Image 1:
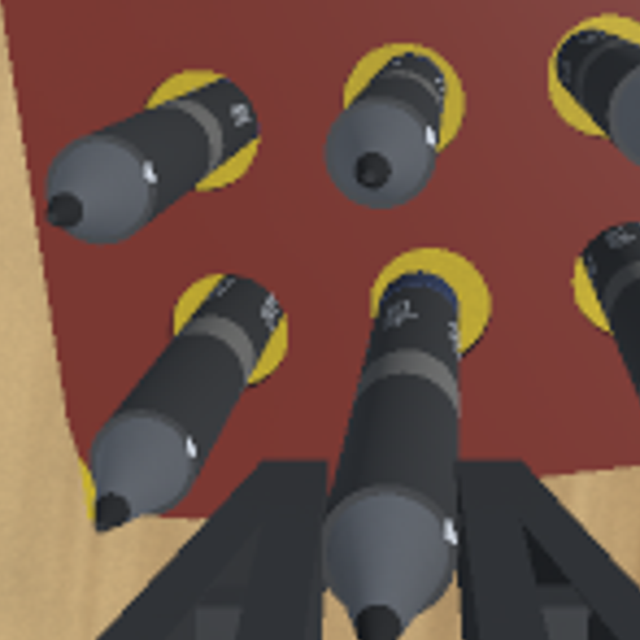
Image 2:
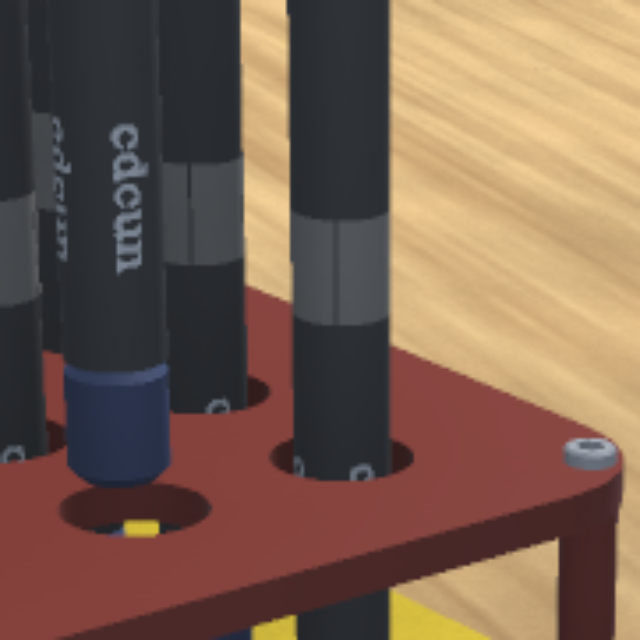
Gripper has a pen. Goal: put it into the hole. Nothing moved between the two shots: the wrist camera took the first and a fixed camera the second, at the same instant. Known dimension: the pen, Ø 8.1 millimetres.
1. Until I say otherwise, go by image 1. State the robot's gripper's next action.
It's lined up and straight, so guide it straight in.

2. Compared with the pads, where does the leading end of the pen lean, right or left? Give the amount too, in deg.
Right, 2 degrees
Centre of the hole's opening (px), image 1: x=429, y=308
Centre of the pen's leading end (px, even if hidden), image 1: x=419, y=309
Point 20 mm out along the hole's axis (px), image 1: x=426, y=345
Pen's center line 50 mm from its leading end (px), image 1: x=403, y=427
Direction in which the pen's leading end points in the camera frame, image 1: [0.04, -0.13, 0.99]
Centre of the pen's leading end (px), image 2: x=119, y=474
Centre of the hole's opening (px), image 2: x=134, y=508
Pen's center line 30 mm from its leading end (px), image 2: x=105, y=100
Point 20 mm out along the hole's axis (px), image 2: x=126, y=265
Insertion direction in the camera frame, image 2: [-0.04, 0.91, 0.42]
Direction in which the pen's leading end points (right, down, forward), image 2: [-0.04, 0.91, 0.42]
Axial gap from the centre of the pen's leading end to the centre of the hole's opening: 3 mm
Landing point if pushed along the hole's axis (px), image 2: x=121, y=509
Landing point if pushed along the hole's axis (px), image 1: x=419, y=304
